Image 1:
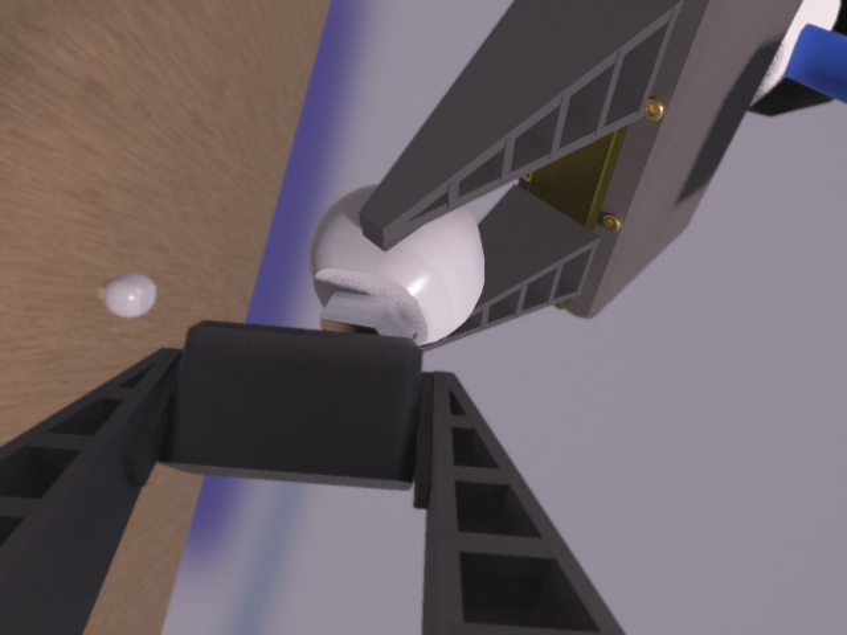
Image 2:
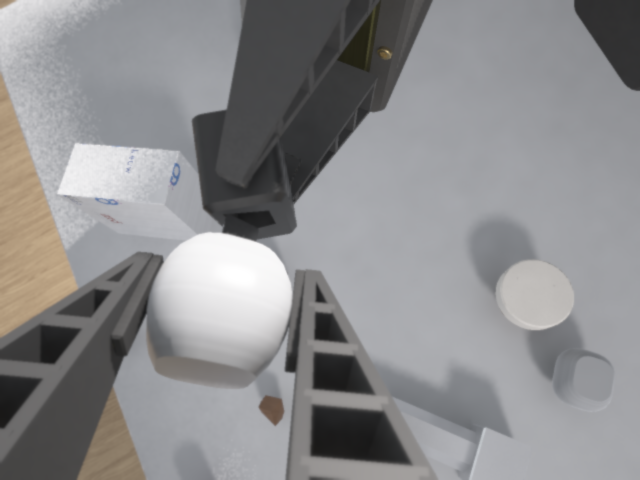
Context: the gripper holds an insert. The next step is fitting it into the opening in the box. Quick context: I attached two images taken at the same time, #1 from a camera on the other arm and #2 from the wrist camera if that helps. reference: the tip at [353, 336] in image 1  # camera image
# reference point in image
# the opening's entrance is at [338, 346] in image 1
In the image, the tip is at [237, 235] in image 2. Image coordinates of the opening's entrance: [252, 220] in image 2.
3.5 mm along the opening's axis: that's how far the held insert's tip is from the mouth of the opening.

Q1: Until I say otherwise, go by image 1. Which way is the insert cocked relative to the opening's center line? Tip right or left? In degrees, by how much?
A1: 22 degrees left

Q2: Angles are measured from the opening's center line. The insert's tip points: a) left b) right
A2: a

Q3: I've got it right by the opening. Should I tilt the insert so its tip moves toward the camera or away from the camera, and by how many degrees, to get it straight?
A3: Tip away from the camera, 14°

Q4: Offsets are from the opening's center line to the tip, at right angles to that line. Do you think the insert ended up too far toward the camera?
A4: No

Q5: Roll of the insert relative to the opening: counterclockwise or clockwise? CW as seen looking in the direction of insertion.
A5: Clockwise

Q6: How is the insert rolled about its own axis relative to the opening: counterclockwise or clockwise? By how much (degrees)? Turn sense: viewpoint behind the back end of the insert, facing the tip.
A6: 22 degrees clockwise
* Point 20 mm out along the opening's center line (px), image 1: [351, 249]
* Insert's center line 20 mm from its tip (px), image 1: [396, 266]
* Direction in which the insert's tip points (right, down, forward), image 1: [-0.39, 0.72, -0.57]
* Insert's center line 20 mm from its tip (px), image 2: [220, 308]
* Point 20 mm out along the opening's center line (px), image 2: [264, 297]
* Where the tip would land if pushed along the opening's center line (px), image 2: [235, 221]
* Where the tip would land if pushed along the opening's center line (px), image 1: [350, 354]

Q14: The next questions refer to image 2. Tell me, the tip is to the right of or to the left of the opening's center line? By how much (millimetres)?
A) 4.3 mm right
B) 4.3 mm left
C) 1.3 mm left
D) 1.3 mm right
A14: B

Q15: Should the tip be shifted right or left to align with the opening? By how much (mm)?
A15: 4.3 mm right

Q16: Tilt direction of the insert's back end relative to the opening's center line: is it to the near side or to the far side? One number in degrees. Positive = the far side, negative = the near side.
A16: -18
